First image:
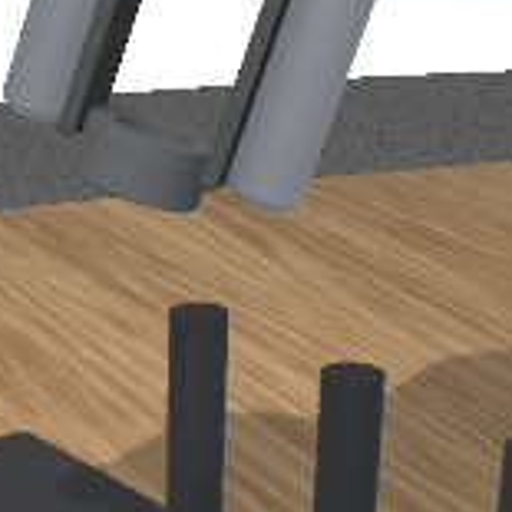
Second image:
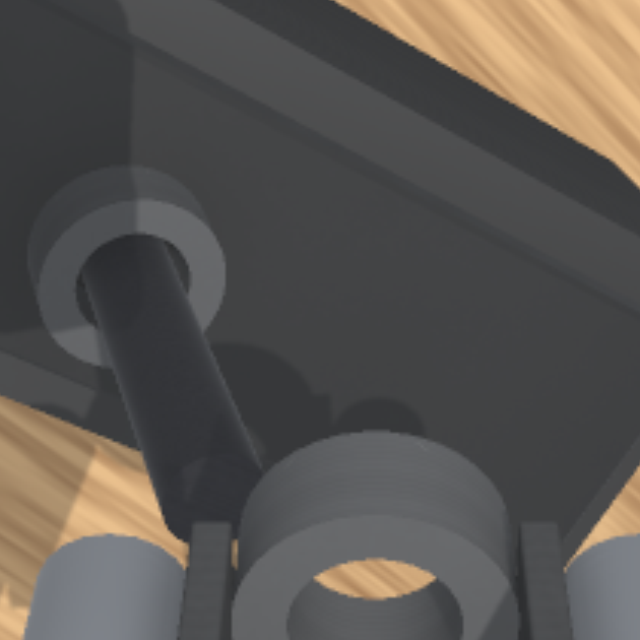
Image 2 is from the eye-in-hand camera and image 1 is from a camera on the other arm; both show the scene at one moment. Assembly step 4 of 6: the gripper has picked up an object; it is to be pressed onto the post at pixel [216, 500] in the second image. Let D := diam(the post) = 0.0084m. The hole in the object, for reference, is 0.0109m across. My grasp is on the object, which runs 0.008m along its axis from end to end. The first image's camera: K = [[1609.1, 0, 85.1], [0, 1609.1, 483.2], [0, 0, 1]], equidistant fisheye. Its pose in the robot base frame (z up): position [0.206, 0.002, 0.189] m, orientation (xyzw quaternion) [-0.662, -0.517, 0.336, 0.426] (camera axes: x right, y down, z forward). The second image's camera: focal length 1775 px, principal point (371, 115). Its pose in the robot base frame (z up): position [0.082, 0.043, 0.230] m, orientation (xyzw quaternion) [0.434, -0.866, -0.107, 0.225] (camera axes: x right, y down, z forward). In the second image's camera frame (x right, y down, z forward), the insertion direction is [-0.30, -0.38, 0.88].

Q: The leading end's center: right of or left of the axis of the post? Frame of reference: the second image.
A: right
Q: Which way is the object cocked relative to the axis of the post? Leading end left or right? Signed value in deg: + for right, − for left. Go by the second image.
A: +18
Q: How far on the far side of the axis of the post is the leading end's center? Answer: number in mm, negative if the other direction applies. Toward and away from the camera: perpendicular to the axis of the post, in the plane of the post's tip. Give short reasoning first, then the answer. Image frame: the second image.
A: The second image: leading end at (375, 536), post at (216, 500)
The first image: leading end at (135, 186), post at (198, 311)
Let g be the gap along the axis, d the offset away from the second image's camera, and s the offset to the right in the second image
s ≈ 9.1 mm
In the second image it looks 6.0 mm out along the axis: 0.6 g + 0.8 d - 0.04 s = 6.0
In the first image it looks 16.3 mm out along the axis: 0.95 g + 0.31 d - 0.02 s = 16.3
Solving: g = 19.5 mm, d = -6.7 mm
Answer: -6.7
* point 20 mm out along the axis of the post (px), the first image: (201, 172)
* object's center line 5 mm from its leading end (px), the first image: (146, 151)
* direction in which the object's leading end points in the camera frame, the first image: [-0.30, 0.86, 0.41]
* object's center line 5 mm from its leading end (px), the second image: (375, 590)
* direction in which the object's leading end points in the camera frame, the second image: [0.00, -0.48, 0.88]
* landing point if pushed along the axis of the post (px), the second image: (297, 383)
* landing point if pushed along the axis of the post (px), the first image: (134, 326)
